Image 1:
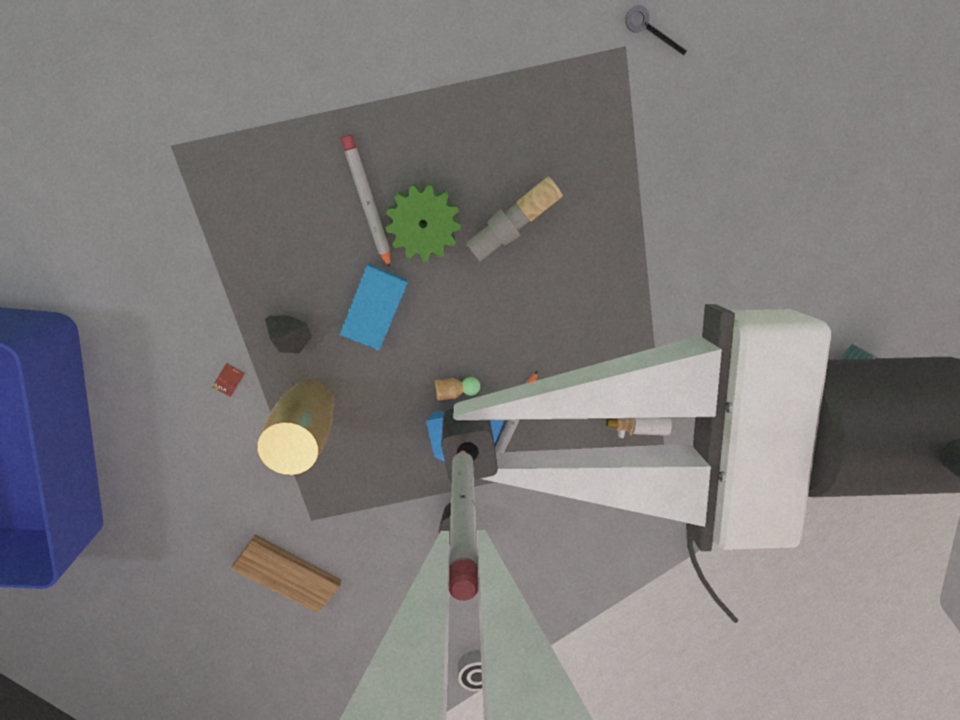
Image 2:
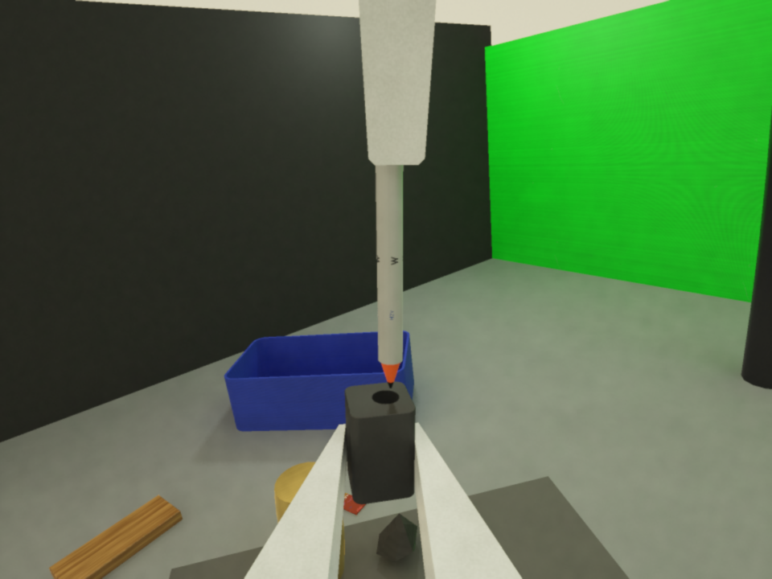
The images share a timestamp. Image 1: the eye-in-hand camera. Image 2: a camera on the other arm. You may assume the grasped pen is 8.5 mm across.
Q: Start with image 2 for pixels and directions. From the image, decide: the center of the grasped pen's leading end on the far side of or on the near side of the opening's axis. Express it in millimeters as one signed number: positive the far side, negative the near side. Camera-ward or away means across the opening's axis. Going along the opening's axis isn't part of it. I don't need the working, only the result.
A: 2.2

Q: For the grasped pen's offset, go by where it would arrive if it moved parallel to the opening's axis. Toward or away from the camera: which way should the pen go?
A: Toward the camera

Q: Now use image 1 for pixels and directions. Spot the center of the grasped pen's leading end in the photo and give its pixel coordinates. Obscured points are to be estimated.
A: [462, 450]

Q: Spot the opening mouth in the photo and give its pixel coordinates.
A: [467, 452]

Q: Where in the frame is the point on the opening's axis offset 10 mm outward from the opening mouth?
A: [468, 462]

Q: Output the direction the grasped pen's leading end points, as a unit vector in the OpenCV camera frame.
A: [-0.03, -0.27, 0.96]

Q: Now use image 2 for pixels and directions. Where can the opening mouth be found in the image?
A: [385, 397]

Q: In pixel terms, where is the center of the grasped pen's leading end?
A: [390, 387]

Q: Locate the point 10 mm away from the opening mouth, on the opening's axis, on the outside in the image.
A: [385, 371]

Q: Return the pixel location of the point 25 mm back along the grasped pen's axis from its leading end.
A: [390, 322]

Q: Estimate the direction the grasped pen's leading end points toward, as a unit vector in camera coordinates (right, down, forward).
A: [0.01, 0.96, 0.29]

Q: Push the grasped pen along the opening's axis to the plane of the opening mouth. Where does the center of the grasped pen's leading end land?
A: [390, 393]

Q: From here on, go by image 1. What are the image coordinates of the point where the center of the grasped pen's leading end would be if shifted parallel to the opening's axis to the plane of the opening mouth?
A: [462, 448]

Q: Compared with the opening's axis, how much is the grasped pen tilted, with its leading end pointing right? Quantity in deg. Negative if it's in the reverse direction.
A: 0

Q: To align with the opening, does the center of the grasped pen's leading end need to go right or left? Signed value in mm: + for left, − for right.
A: -2.2
